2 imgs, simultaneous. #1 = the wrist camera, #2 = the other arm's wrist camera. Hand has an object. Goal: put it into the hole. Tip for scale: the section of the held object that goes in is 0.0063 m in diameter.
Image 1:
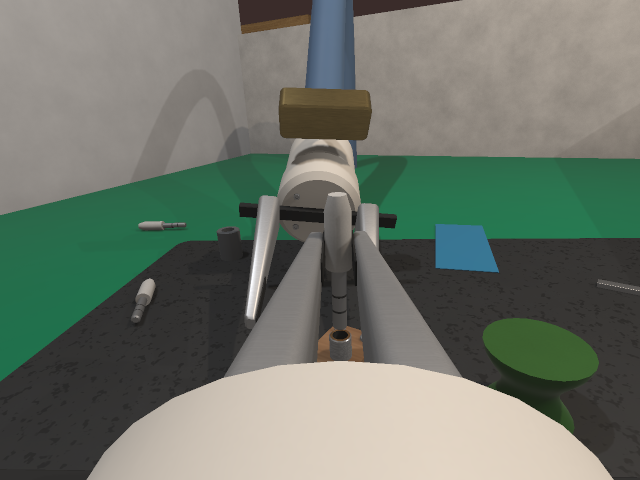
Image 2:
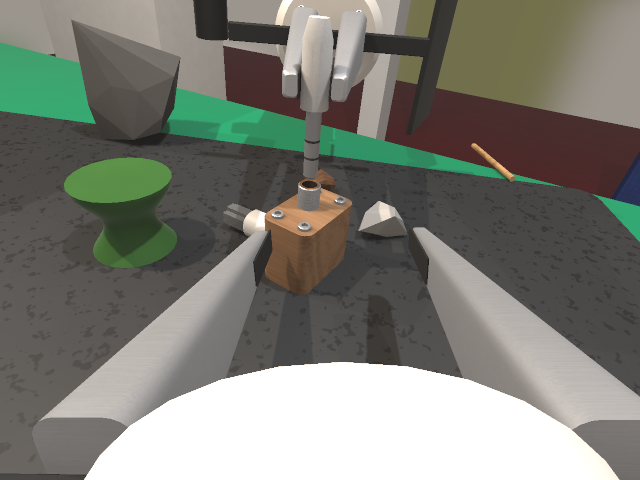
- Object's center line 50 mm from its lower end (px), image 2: (317, 52)
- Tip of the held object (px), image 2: (310, 176)
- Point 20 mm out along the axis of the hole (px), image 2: (312, 141)
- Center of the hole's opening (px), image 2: (309, 184)
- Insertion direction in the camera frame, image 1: [0.05, 0.93, 0.36]
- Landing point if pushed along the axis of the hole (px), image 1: (340, 334)
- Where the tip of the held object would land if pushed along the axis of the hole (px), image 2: (309, 184)
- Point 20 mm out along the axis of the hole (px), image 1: (338, 296)
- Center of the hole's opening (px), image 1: (340, 334)
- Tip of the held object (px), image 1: (339, 327)
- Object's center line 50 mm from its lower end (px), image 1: (337, 221)
